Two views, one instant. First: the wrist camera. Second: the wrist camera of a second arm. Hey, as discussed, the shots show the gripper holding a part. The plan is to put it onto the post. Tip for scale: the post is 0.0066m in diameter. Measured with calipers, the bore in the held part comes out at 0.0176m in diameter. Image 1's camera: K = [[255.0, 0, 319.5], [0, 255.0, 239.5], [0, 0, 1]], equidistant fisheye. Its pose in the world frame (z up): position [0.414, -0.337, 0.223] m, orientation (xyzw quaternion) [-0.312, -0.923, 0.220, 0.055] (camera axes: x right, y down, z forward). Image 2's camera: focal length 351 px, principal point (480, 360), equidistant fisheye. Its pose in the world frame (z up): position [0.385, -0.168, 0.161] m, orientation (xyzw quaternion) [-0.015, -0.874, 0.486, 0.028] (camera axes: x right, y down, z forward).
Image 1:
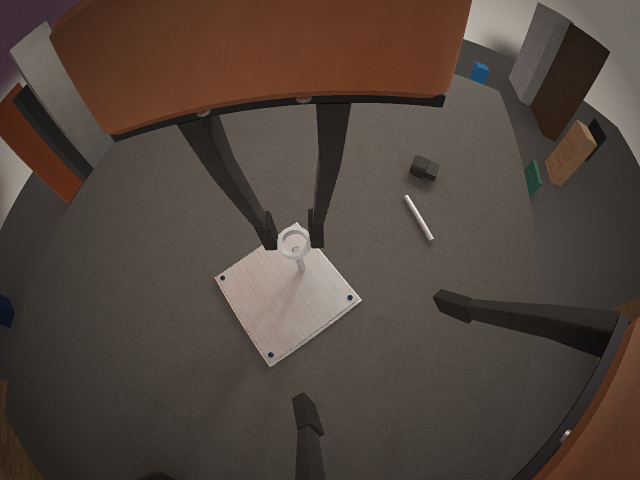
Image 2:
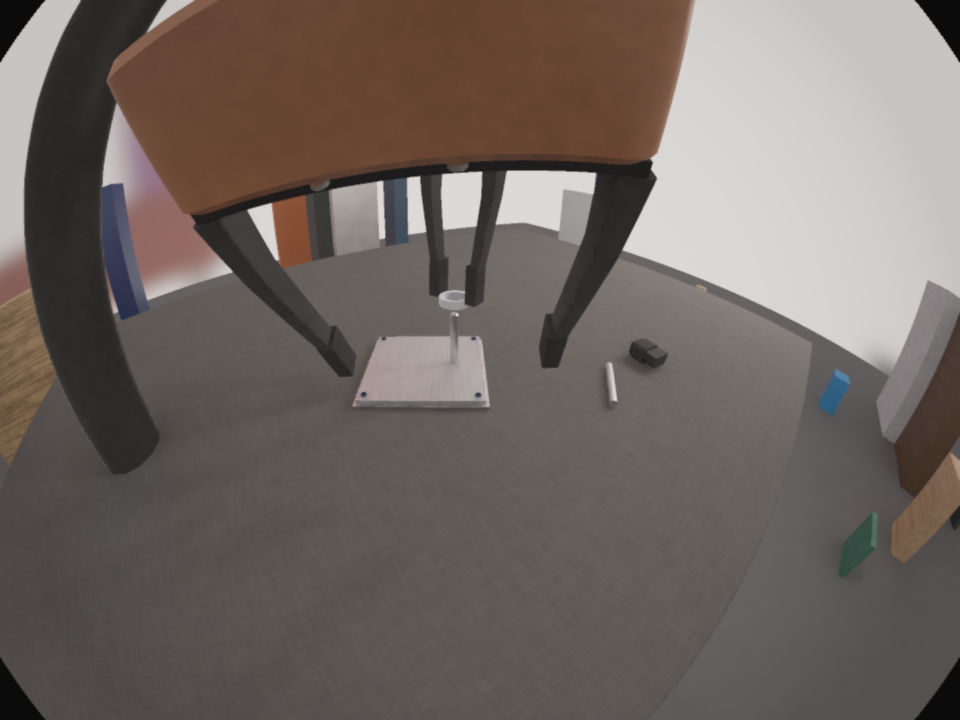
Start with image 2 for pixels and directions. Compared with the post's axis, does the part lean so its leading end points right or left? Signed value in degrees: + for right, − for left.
-0.1

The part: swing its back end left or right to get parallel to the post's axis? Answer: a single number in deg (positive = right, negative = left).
-0.1
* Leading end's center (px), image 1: (295, 244)
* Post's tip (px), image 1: (296, 250)
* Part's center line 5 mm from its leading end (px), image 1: (294, 241)
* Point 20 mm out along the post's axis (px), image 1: (292, 238)
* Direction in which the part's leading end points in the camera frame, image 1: [0.04, 0.44, 0.90]
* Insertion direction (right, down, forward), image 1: [0.04, 0.44, 0.90]
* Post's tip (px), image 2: (454, 313)
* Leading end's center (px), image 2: (454, 303)
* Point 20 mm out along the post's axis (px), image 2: (454, 288)
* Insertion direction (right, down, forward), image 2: [-0.03, 0.85, 0.53]
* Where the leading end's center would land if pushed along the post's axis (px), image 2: (454, 313)
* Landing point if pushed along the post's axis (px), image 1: (296, 249)
